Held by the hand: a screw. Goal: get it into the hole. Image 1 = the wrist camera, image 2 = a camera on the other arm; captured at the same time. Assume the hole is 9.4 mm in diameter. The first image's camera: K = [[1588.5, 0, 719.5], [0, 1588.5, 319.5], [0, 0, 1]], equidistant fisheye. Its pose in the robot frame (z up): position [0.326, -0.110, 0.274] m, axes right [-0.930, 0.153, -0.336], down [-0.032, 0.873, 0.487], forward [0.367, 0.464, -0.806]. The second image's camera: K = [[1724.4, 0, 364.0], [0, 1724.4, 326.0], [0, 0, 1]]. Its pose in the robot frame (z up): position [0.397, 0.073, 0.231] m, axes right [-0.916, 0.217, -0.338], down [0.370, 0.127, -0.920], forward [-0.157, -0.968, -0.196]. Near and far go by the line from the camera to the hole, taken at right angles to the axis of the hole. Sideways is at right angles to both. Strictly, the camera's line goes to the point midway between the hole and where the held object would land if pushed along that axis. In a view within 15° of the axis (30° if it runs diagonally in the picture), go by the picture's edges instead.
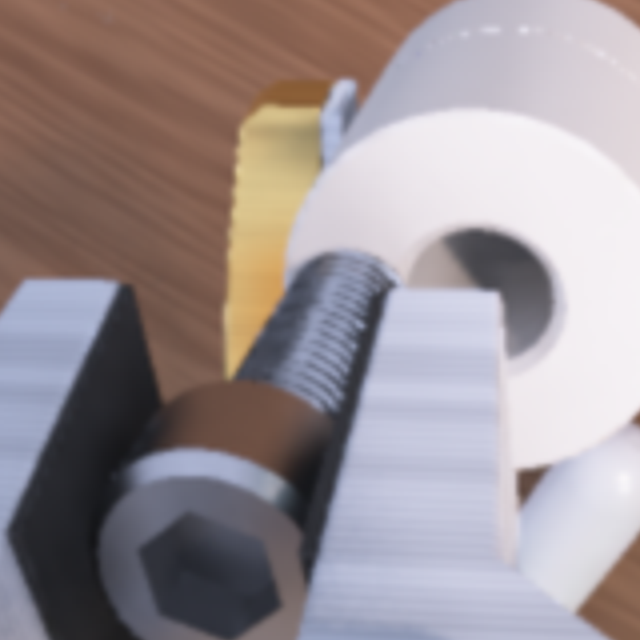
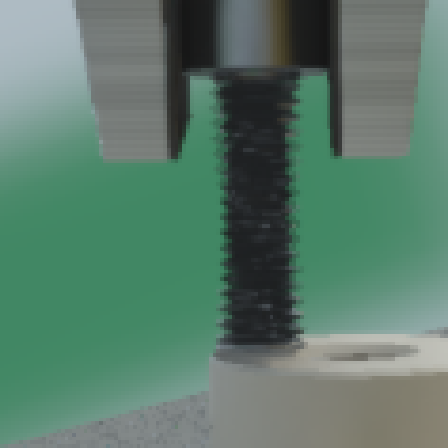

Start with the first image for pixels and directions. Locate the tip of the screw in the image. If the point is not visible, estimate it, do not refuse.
(351, 305)
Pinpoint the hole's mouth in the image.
(478, 303)
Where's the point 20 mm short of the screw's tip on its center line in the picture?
(269, 461)
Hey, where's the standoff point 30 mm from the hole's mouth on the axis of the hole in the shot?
(389, 597)
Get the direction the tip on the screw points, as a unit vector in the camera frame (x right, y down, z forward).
[0.00, -0.41, 0.91]
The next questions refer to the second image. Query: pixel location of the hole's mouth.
(355, 351)
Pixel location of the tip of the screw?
(261, 349)
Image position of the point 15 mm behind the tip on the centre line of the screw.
(257, 171)
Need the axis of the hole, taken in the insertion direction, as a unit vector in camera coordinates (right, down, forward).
[0.01, 0.99, 0.11]
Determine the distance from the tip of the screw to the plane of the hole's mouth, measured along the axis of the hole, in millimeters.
0
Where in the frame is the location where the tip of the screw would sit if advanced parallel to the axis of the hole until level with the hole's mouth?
(261, 353)
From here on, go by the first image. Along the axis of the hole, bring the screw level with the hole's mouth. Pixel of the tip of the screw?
(352, 302)
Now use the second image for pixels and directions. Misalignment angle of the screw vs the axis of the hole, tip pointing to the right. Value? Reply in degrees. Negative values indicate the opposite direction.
0
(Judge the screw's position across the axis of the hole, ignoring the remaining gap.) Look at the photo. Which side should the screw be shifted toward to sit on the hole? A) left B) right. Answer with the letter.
B
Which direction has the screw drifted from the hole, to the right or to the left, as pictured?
It has drifted to the left.
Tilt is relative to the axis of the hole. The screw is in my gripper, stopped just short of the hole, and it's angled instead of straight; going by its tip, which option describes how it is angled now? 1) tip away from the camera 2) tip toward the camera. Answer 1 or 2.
2
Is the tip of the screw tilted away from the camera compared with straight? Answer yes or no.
no
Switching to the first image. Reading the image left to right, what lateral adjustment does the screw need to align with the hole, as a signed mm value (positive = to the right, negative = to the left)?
+7 mm
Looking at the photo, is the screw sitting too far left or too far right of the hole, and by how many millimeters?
Too far left, 7 mm
